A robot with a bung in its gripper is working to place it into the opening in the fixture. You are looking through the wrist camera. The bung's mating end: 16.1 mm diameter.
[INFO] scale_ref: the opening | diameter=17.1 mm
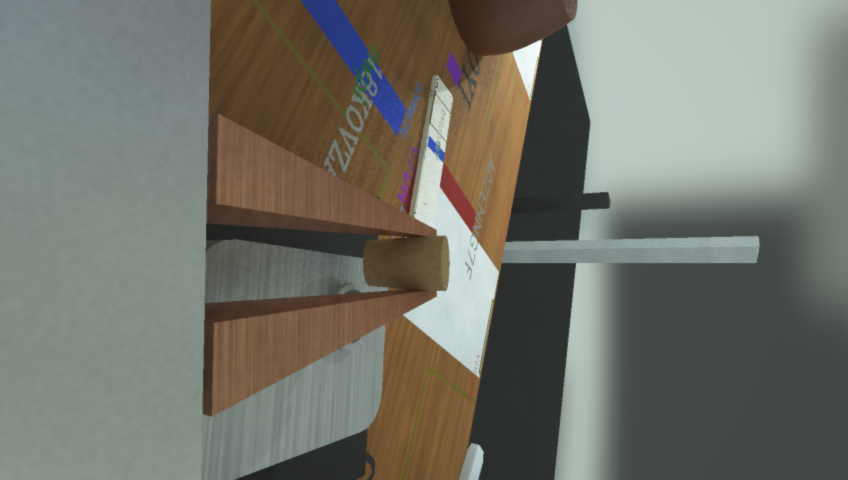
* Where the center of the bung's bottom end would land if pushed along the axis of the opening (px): x=354, y=263
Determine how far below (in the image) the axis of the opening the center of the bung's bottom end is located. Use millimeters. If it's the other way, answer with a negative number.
-17
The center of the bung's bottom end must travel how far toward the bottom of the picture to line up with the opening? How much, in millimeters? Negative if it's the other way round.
17
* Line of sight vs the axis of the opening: 52°
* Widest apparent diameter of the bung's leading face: 46 px
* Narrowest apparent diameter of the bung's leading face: 14 px
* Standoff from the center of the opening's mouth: 6 mm
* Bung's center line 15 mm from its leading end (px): x=416, y=263
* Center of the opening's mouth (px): x=352, y=316
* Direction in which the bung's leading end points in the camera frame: [-0.98, 0.01, 0.18]
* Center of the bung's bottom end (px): x=370, y=263
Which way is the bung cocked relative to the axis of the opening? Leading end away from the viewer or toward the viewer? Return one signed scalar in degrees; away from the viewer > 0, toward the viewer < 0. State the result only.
-18
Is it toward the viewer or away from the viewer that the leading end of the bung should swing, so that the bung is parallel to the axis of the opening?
Away
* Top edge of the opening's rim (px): x=354, y=289
